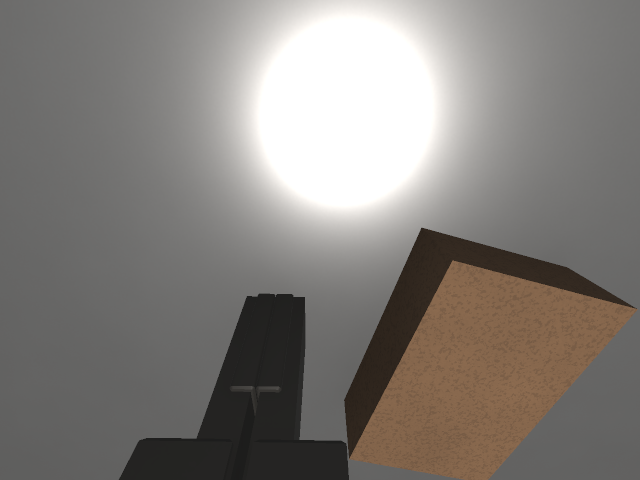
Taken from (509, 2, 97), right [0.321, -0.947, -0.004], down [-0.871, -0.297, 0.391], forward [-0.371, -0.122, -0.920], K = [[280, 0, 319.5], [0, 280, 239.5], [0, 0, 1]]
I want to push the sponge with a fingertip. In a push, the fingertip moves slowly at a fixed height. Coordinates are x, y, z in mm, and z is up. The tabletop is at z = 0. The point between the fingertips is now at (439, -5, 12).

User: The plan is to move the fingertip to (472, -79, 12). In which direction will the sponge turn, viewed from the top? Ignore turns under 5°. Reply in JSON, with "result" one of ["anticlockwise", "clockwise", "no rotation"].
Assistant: {"result": "clockwise"}
